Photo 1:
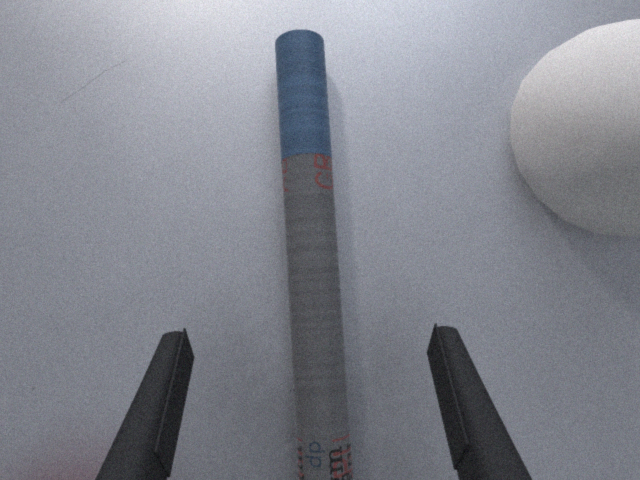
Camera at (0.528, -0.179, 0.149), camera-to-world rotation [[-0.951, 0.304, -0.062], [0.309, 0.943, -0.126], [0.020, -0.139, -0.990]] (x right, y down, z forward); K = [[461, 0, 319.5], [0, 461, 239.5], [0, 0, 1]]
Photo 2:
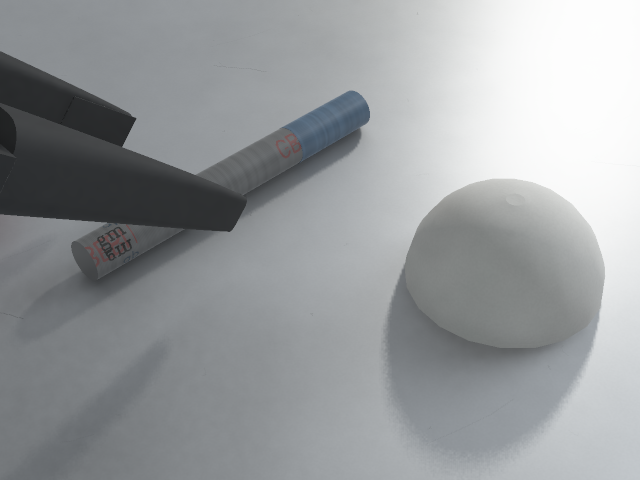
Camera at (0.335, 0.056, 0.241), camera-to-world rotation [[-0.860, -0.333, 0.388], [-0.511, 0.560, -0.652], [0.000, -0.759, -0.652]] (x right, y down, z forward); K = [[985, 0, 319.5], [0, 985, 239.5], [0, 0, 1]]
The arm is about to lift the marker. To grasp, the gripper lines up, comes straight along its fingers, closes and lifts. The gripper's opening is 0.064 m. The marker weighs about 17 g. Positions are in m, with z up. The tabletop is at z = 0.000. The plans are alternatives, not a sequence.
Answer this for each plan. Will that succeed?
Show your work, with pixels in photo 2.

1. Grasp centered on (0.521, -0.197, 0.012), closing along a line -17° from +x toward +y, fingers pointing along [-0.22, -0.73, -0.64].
Open fingertips: (192, 131) and (295, 203)
Their height above the table: 0.012 m
Way in: clear.
The fingers overlap it by 0.014 m from their tips.
Width at the pads: 0.015 m
Once gripped, the pads press on it head-on.
Weight: about 17 g
Center of mass: (234, 176)
The pads can hold that.
Answer: Yes.

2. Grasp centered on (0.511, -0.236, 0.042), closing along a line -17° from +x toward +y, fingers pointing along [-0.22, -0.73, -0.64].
Open fingertips: (263, 33) and (372, 94)
Their height above the table: 0.042 m
Way in: clear.
Between the pads: nothing. They close 0.027 m to the side of it.
Answer: No.

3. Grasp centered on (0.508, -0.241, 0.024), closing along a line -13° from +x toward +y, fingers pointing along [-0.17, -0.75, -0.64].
Open fingertips: (271, 67) and (386, 126)
Their height above the table: 0.024 m
Way in: clear.
Between the pads: nothing. They close 0.004 m to the side of it.
Answer: No.
